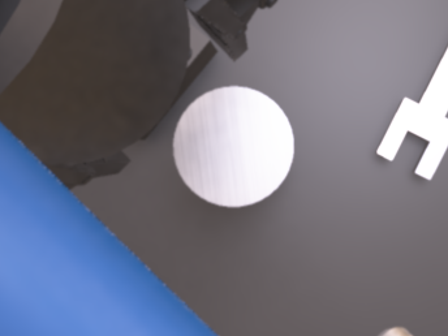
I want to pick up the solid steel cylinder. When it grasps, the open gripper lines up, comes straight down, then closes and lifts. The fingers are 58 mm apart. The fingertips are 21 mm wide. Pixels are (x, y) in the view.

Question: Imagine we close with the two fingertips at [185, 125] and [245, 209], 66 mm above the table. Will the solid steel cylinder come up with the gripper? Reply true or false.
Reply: false
